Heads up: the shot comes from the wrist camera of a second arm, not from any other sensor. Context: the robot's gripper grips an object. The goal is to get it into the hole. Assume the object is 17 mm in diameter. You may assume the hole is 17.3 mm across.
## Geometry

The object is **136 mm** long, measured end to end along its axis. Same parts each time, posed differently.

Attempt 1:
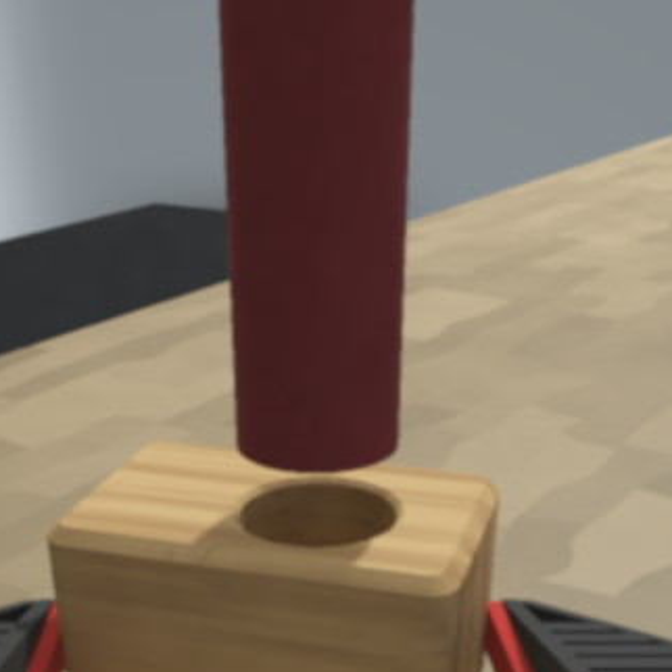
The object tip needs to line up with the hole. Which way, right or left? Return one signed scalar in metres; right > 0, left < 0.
0.000

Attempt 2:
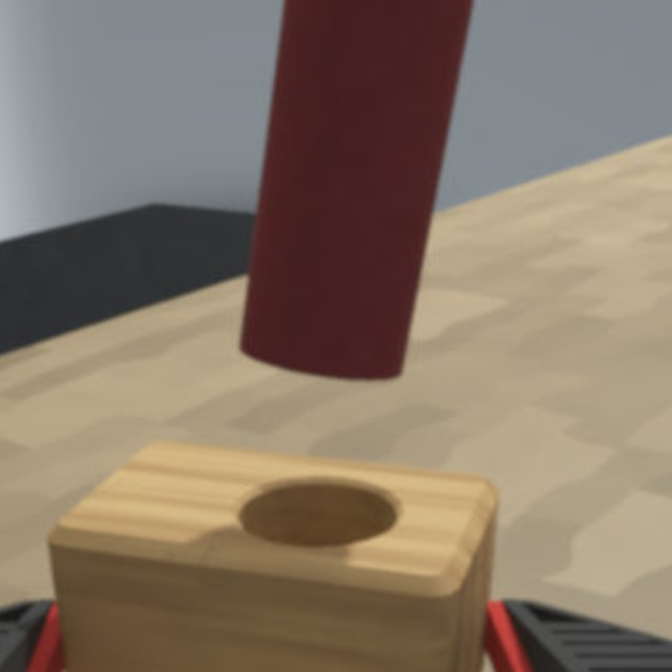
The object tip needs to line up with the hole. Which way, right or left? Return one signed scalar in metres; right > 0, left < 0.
0.000

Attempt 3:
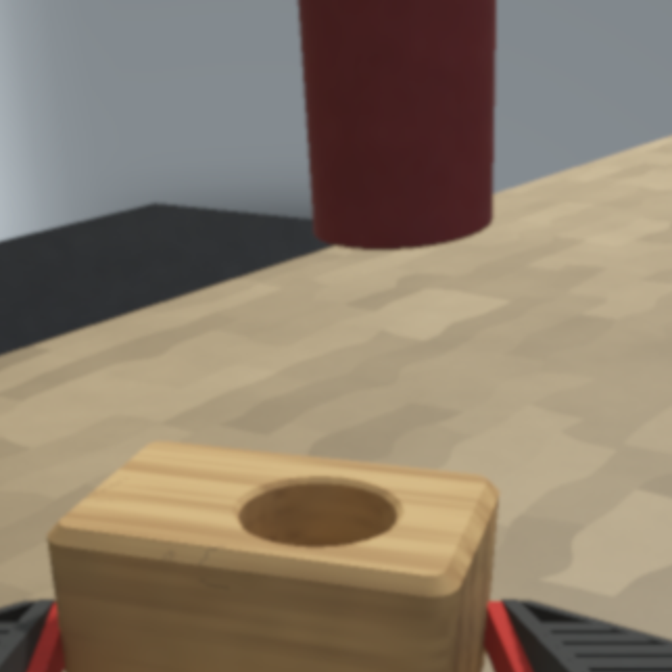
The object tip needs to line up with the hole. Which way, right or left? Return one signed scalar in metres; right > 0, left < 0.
-0.008

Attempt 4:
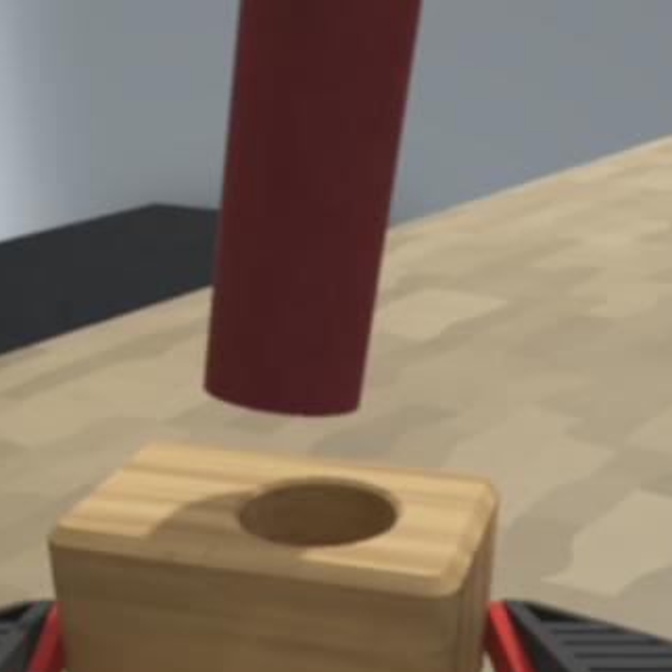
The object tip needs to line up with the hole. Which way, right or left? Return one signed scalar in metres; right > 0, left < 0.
0.004
